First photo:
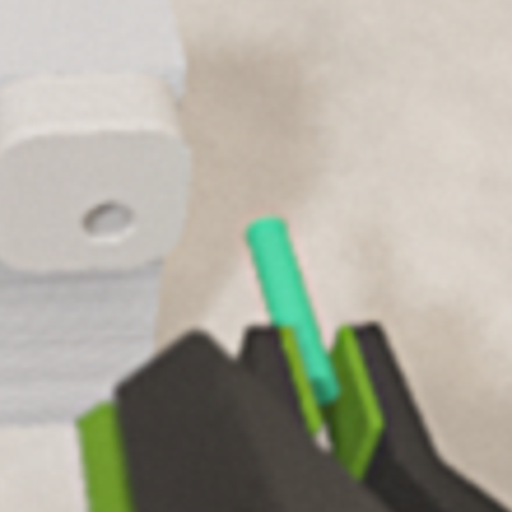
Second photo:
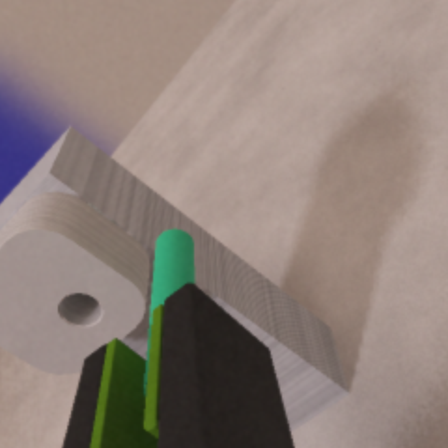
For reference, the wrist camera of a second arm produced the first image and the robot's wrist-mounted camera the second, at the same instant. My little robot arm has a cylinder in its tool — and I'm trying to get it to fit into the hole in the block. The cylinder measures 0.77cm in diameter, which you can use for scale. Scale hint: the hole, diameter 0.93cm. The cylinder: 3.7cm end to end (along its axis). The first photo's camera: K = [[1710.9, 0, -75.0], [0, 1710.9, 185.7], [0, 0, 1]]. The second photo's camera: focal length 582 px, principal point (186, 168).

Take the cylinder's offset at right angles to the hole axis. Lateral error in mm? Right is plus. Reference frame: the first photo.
27 mm
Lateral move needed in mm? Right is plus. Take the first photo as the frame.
-27 mm
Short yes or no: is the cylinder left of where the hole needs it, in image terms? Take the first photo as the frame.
No
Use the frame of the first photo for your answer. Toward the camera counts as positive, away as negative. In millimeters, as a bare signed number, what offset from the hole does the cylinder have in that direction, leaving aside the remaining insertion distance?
-9
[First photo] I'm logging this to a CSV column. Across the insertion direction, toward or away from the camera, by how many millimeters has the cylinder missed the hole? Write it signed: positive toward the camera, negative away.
-9
